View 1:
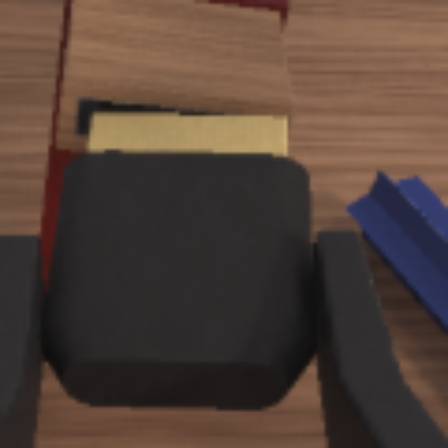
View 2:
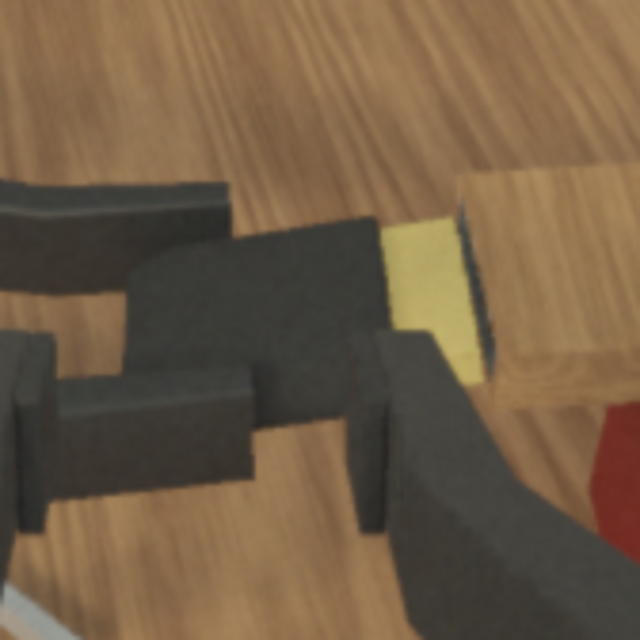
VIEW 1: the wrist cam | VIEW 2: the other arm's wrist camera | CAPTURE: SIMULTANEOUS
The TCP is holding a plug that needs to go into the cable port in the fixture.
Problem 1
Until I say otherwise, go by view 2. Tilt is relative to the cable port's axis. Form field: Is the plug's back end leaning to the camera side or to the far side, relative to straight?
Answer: The back end leans 8° to the far side.

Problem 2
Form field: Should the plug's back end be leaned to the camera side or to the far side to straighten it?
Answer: The back end should be leaned 8° to the camera side.

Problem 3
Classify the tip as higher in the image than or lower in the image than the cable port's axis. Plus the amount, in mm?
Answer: Lower, 1 mm

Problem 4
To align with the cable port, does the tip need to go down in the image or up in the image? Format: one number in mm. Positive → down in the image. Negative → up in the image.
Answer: -1

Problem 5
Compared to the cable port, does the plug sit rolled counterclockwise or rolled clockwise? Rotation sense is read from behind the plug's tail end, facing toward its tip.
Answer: Counterclockwise

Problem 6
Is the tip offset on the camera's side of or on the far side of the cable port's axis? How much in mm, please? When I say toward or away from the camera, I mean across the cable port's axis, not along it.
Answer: Camera's side, 2 mm

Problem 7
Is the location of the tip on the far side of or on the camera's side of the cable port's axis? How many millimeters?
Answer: Camera's side, 2 mm
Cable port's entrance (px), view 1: (174, 127)
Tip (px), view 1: (189, 129)
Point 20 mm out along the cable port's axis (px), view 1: (175, 208)
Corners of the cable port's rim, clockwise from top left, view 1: (79, 97), (273, 120), (266, 156), (75, 135)
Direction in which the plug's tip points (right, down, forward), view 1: [0.02, -0.68, 0.73]
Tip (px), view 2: (468, 296)
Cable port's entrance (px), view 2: (475, 288)
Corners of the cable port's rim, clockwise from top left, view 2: (461, 198), (496, 352), (491, 384), (457, 230)
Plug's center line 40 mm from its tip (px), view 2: (174, 341)
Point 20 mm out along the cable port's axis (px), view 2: (327, 297)
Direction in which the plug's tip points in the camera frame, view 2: [0.98, -0.15, -0.13]
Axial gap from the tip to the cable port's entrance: 1 mm
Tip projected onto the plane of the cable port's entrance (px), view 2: (478, 295)
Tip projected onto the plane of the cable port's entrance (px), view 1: (189, 124)

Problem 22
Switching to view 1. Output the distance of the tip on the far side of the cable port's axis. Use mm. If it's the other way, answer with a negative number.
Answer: -1
